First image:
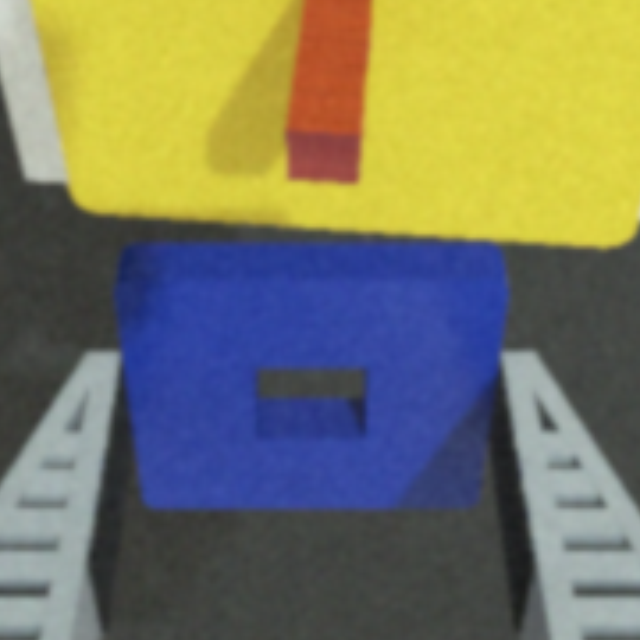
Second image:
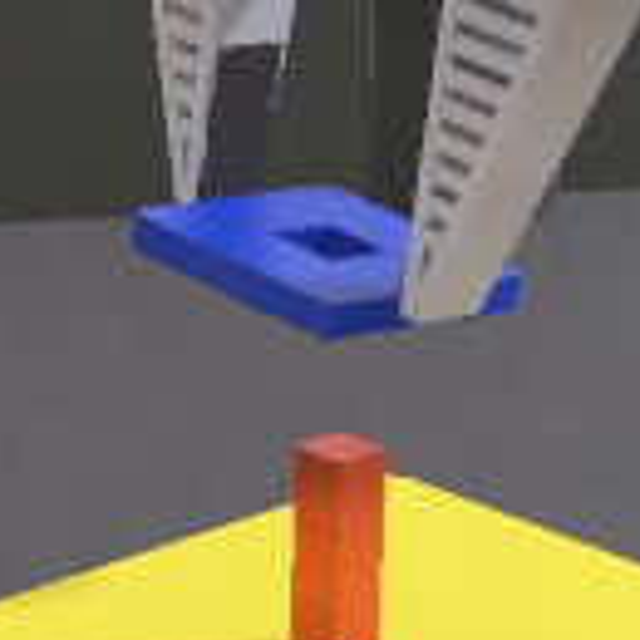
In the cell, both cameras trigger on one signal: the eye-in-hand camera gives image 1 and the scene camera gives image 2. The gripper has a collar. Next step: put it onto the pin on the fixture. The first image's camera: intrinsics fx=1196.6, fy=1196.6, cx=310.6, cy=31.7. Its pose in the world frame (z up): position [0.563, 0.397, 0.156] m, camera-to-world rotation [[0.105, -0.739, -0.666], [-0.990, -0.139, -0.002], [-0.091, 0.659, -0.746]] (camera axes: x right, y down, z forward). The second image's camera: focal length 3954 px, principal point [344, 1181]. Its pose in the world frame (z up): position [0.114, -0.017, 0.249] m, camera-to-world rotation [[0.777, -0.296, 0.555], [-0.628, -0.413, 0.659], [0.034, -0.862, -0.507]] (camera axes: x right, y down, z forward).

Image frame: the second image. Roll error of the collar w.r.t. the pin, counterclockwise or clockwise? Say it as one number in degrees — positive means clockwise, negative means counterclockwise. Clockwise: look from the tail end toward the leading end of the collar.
0
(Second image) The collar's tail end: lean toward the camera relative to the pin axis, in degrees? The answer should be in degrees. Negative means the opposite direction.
0
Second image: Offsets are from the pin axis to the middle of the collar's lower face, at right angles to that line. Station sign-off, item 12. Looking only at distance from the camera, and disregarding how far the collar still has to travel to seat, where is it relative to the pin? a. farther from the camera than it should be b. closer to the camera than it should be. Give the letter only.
b
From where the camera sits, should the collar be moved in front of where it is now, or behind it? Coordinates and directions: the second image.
behind
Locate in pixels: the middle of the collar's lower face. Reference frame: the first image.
[311, 364]
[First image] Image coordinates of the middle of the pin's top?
[323, 158]
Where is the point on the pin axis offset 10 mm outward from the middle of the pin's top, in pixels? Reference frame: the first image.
[315, 221]
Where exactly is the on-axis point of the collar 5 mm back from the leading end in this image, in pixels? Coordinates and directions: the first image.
[311, 402]
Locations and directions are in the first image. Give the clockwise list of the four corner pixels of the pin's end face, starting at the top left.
[284, 129], [361, 134], [359, 185], [286, 180]
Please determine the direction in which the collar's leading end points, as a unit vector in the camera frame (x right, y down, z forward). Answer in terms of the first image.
[0.00, -0.59, 0.81]
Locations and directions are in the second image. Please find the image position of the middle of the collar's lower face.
[323, 279]
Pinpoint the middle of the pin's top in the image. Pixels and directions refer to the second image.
[341, 447]
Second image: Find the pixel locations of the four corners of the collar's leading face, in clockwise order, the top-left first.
[125, 247], [323, 220], [519, 310], [323, 343]
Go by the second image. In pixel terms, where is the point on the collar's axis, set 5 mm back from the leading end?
[329, 243]
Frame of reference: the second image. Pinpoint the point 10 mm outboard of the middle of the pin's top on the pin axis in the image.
[343, 378]
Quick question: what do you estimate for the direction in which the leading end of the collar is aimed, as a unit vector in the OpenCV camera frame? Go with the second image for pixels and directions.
[-0.16, 0.85, 0.50]
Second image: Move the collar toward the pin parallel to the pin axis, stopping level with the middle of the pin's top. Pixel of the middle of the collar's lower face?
[317, 457]
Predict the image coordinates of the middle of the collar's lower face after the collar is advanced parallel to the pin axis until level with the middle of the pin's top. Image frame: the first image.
[329, 188]
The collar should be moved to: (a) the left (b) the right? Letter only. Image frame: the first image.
a
